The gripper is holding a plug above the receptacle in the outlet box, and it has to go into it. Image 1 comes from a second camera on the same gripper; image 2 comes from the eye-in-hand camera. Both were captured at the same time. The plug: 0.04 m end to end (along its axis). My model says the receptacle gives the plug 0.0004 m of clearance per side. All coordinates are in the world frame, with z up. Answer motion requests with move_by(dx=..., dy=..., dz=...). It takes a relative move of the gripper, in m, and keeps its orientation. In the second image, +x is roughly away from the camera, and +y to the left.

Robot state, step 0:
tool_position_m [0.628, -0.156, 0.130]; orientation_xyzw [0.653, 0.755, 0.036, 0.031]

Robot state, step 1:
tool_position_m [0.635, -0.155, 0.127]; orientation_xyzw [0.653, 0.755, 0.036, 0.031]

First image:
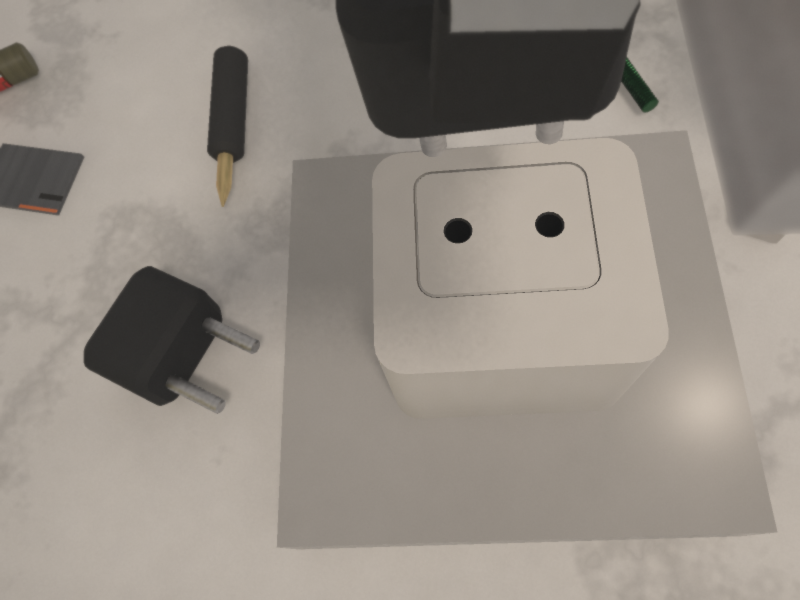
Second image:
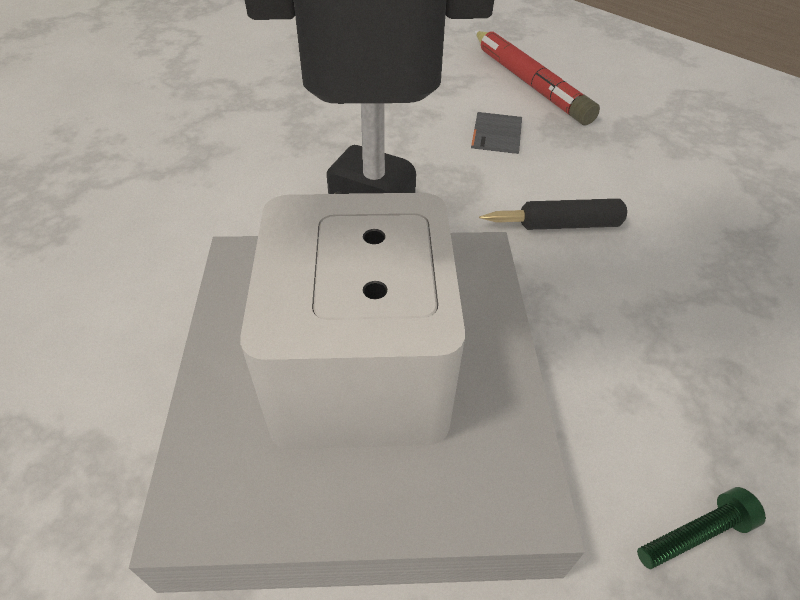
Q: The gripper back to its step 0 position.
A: move_by(dx=-0.007, dy=-0.001, dz=0.003)
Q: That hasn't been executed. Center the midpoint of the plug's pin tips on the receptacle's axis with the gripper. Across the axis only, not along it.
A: move_by(dx=-0.004, dy=0.000, dz=0.000)
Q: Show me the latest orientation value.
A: [0.653, 0.755, 0.036, 0.031]
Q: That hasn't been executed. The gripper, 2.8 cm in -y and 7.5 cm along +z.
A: move_by(dx=0.000, dy=-0.028, dz=0.075)
